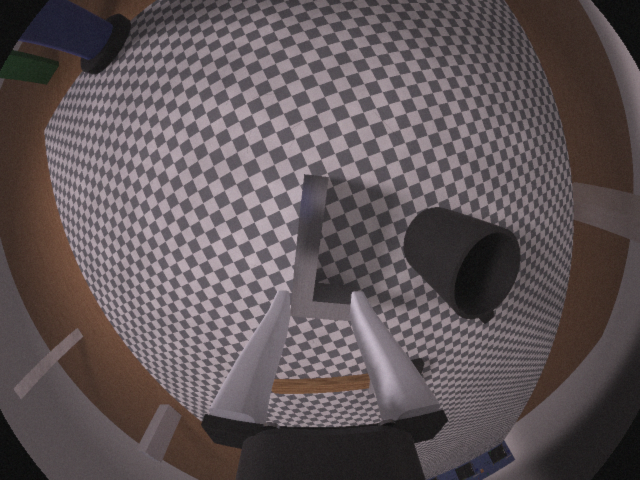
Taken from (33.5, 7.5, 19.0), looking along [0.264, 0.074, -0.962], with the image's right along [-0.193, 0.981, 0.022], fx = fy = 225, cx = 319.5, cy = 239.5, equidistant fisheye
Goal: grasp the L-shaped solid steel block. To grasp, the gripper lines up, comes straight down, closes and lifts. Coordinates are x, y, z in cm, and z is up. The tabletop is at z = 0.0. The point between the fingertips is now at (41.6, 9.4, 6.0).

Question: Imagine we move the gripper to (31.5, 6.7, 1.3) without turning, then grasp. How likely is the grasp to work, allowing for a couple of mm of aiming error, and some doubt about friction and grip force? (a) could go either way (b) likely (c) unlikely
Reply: c

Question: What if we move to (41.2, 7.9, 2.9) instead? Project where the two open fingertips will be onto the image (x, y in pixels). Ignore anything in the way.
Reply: (276, 275) and (327, 277)

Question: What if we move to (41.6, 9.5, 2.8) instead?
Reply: (295, 283) and (346, 283)

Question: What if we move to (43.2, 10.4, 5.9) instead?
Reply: (301, 324) and (358, 324)
